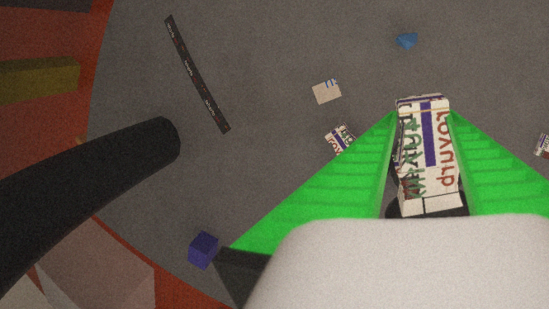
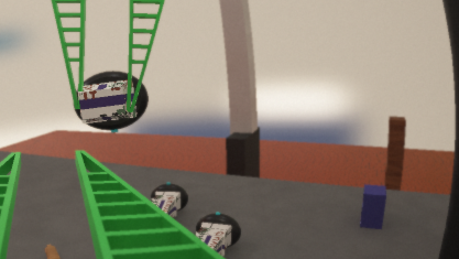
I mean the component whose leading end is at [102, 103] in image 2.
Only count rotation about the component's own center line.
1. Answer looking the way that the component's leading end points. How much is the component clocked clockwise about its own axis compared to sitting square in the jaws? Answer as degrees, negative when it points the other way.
10
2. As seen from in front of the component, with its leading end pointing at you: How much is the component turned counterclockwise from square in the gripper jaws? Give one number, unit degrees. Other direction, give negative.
10
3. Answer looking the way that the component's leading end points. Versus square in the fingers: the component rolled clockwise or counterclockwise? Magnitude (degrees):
clockwise, 10 degrees
